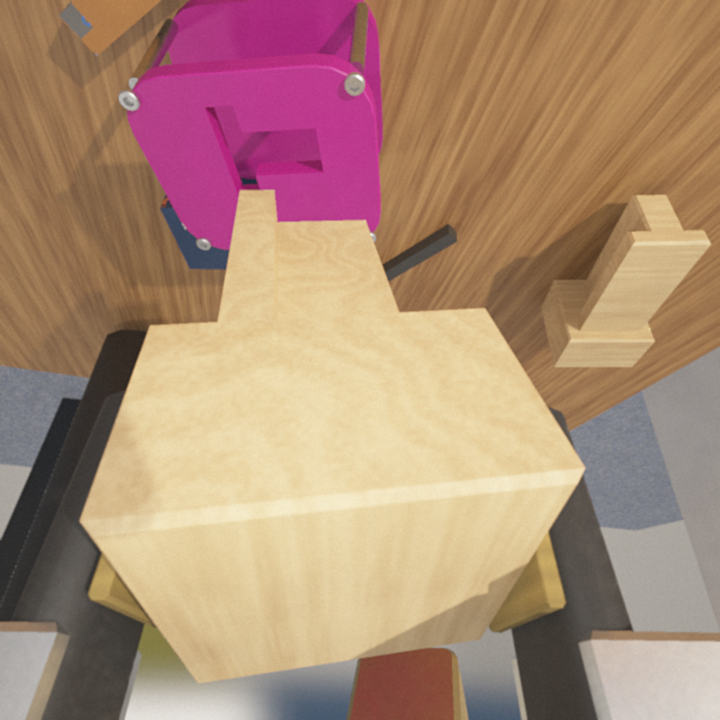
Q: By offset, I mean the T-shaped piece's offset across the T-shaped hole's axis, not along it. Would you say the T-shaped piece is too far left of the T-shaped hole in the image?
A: No
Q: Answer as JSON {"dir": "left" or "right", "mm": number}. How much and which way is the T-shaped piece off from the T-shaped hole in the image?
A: {"dir": "right", "mm": 16.3}
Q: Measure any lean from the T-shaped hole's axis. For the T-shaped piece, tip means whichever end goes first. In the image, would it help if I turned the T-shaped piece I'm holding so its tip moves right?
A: Yes
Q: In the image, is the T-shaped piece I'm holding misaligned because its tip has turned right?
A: No
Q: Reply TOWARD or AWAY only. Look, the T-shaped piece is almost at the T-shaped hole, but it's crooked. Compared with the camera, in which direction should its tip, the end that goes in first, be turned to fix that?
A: TOWARD
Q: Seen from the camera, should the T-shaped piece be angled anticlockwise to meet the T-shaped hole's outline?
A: Yes
